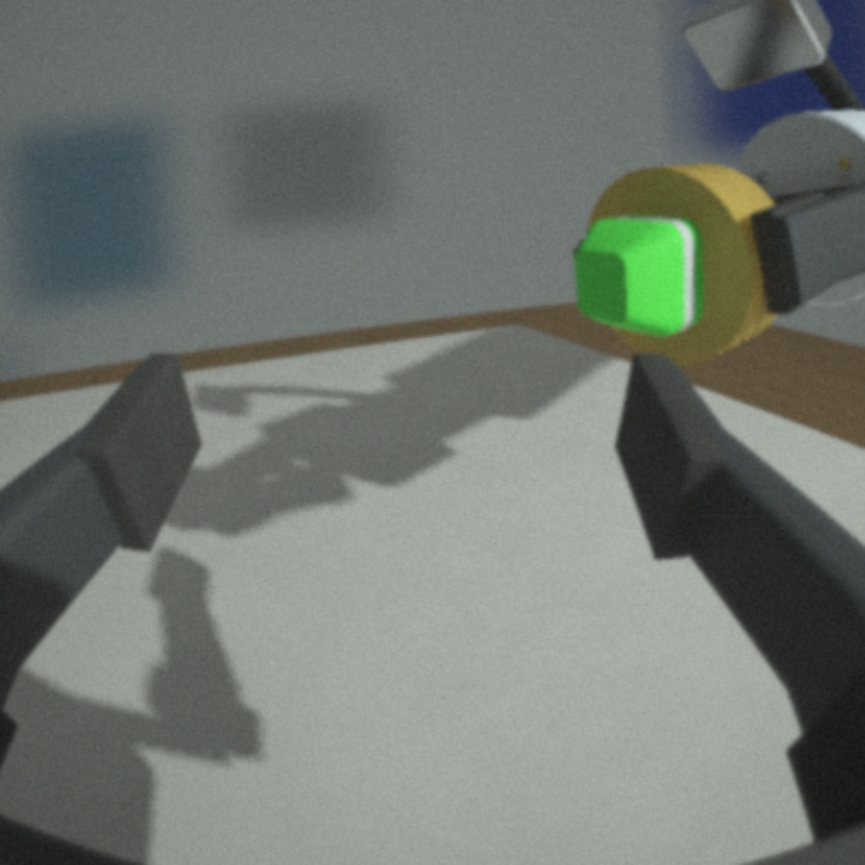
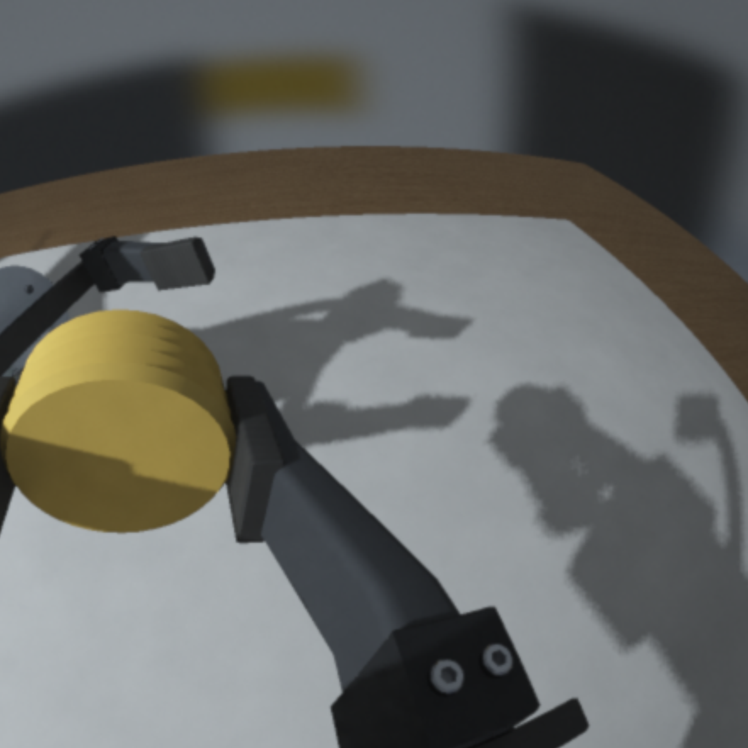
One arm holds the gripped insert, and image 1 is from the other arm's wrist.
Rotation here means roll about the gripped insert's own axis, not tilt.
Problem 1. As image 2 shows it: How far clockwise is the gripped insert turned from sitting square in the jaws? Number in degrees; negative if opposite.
-11
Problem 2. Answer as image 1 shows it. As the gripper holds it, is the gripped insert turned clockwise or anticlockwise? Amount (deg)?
clockwise, 11°
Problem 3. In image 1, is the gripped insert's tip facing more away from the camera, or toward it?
toward
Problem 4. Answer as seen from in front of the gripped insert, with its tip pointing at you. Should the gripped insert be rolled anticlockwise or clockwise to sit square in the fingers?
anticlockwise
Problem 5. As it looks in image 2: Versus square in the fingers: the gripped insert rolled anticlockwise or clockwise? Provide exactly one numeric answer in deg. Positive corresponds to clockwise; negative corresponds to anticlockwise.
-11
